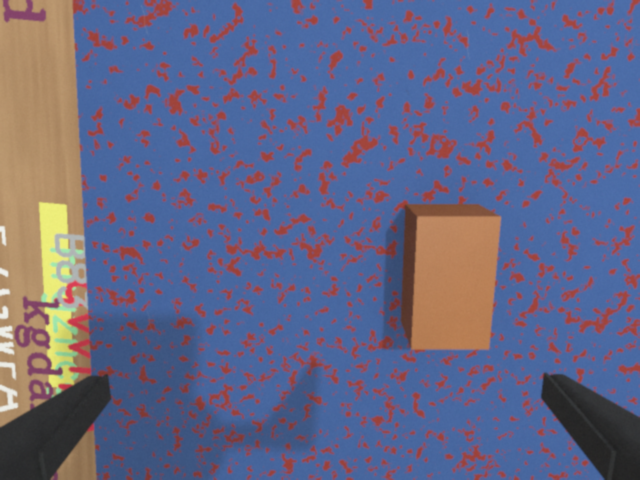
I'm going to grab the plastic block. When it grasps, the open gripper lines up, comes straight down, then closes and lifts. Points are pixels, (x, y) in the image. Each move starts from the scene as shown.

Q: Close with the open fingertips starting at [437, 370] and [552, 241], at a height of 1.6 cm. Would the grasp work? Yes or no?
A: No

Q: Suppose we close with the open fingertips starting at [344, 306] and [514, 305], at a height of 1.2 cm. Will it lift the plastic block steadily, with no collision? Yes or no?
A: Yes

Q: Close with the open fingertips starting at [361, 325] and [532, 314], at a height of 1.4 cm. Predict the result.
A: It's held firmly, and lifts cleanly.

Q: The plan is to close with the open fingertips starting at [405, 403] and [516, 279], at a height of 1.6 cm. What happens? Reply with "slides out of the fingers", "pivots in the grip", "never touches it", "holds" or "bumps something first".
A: slides out of the fingers

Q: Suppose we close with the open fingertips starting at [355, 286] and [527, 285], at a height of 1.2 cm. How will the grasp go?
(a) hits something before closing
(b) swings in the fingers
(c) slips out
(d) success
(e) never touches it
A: d

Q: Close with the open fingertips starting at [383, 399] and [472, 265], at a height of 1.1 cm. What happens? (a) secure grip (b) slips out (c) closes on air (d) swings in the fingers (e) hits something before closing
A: e

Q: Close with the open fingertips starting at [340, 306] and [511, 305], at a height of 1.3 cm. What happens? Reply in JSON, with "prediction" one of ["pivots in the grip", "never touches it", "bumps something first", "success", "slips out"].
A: {"prediction": "success"}

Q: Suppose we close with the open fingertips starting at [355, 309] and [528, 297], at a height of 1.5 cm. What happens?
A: It's held firmly, and lifts cleanly.

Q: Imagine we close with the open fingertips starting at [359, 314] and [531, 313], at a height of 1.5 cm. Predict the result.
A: It's held firmly, and lifts cleanly.
